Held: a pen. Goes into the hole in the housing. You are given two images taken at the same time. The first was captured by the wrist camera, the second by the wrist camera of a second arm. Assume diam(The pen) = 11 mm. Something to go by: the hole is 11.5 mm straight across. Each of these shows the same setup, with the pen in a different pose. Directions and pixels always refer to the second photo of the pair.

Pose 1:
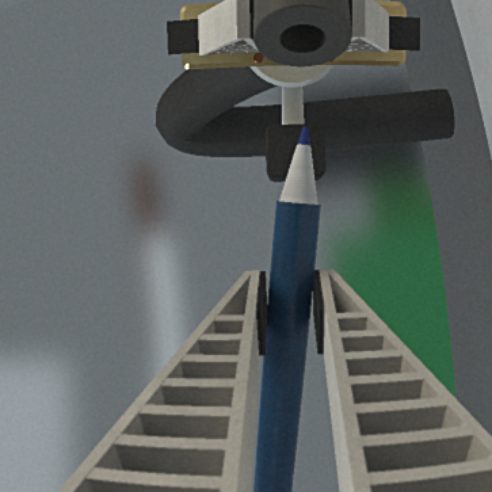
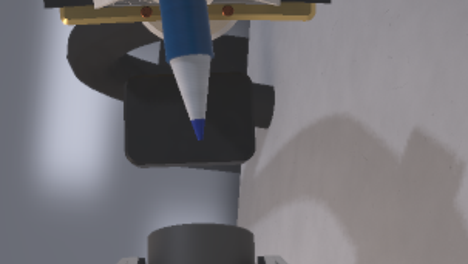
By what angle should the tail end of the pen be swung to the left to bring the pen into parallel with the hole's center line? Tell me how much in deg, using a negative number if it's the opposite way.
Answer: -6
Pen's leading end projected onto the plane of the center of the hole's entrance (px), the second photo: (201, 226)
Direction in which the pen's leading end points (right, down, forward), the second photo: [0.12, 0.99, 0.06]

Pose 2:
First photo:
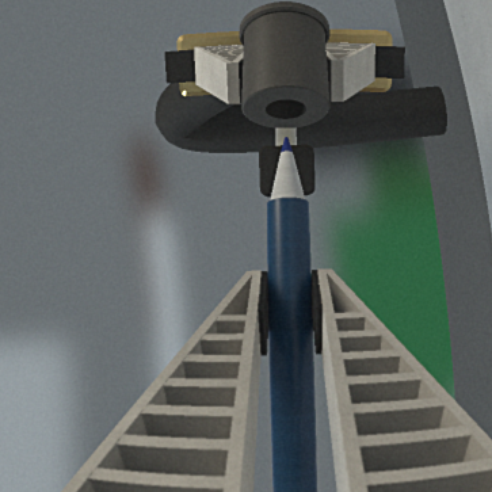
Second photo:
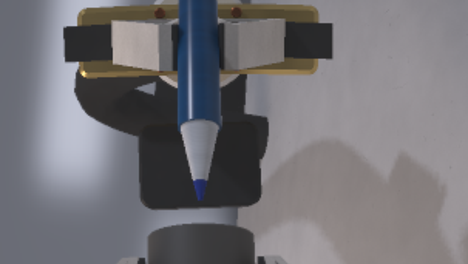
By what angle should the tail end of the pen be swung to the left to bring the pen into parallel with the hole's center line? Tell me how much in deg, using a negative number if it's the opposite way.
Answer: 0
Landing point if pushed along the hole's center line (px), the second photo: (200, 236)
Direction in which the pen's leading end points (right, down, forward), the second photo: [0.02, 0.96, -0.29]
